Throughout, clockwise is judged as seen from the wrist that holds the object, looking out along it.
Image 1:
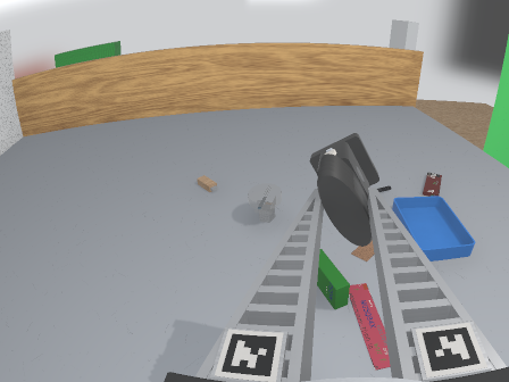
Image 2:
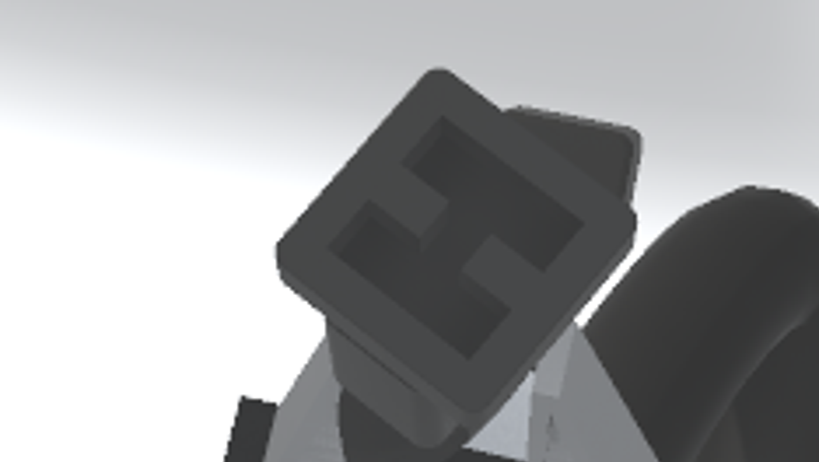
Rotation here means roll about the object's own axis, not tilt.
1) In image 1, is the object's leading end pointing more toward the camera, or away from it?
away
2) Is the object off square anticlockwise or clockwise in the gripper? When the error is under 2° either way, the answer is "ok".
anticlockwise
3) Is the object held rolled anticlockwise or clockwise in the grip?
anticlockwise
